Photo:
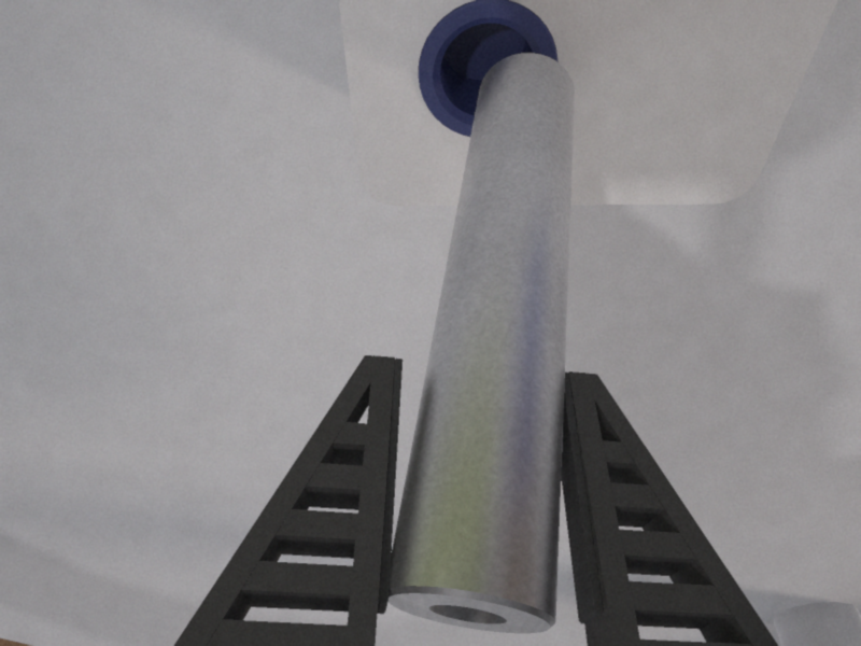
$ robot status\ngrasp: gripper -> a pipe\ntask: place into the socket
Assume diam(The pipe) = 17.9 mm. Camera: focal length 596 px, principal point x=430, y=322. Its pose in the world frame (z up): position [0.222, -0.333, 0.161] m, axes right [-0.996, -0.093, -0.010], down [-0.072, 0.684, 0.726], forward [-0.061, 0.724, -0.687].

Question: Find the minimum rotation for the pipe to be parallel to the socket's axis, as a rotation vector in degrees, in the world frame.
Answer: [9, -8, 0]
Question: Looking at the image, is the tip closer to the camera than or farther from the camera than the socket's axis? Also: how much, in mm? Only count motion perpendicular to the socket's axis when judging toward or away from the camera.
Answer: Farther, 2 mm
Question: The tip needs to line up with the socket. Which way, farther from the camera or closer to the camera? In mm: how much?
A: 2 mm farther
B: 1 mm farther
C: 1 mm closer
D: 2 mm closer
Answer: D
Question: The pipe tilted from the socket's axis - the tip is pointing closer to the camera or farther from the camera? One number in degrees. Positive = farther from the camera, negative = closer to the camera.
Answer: -6
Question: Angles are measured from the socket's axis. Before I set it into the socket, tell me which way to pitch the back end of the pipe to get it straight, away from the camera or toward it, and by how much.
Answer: Toward the camera by 6°
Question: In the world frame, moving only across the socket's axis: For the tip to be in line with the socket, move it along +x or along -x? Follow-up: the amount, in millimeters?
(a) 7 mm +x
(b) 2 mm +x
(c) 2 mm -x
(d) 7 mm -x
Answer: a
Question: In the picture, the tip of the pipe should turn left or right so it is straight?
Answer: left
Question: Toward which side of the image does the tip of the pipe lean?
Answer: Right
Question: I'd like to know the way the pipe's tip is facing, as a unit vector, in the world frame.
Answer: [-0.13, -0.16, -0.98]
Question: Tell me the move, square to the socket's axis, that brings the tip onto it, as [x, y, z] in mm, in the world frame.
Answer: [6.9, 0.1, 0.0]
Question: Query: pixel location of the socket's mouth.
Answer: x=487, y=75
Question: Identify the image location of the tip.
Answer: x=526, y=97
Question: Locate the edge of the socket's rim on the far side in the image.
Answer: x=496, y=119
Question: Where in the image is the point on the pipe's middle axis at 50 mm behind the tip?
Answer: x=502, y=307
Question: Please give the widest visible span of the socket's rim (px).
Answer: 98 px
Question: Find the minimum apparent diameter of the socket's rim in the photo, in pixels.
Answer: 91 px
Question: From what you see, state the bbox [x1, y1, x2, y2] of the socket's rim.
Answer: [440, 26, 535, 120]
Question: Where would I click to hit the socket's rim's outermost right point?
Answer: x=535, y=64
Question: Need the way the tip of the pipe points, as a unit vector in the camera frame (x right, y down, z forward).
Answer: [0.16, -0.81, 0.57]
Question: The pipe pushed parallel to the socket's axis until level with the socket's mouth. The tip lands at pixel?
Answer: x=522, y=79
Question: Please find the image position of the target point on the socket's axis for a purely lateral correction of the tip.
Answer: x=490, y=94
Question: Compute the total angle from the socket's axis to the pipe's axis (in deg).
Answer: 12°
